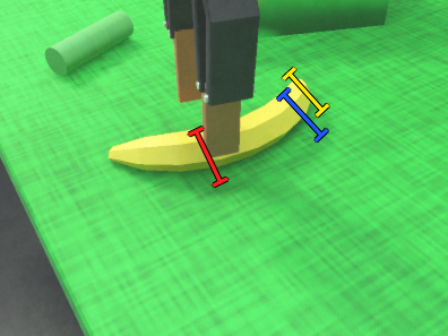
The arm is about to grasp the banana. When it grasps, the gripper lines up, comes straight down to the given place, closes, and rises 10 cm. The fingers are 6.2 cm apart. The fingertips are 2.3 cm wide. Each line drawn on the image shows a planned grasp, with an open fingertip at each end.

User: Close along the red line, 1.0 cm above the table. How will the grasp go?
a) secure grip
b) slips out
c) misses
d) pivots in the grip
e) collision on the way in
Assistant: a
